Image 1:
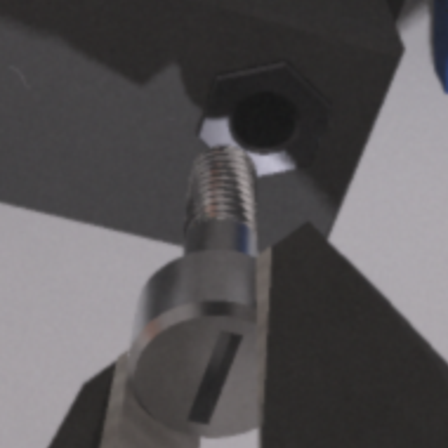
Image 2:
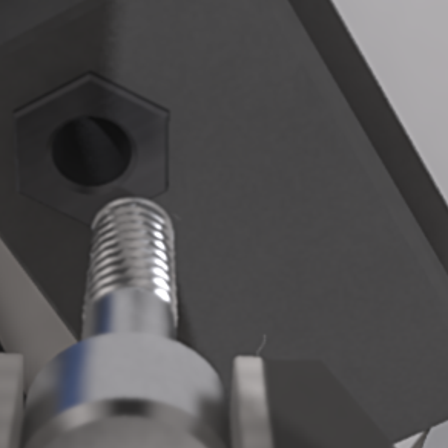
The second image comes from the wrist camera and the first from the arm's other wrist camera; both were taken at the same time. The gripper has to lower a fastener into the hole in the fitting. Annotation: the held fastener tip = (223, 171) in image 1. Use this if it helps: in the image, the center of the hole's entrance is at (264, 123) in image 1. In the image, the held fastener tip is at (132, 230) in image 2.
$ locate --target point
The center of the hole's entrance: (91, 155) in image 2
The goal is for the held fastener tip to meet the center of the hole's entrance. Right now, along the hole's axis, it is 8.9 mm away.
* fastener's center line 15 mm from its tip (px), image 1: (219, 259)
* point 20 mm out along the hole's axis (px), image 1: (267, 225)
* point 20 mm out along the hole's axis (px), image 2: (77, 285)
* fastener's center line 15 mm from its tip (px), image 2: (129, 343)
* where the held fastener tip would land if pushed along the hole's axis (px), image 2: (134, 177)
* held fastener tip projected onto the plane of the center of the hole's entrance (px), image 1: (225, 130)

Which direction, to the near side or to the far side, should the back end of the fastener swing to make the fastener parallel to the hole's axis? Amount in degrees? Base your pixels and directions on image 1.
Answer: 0 degrees

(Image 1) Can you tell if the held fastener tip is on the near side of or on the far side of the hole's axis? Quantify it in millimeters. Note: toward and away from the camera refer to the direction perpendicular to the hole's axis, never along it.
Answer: 1.1 mm to the far side

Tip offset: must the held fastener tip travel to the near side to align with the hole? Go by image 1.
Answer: yes

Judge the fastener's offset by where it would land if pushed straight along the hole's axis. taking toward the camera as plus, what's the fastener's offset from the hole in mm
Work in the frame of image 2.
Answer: -2.4 mm

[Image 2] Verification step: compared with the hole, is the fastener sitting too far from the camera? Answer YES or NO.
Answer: YES

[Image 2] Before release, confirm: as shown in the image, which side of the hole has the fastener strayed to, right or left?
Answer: Right

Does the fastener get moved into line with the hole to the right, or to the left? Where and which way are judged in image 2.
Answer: left
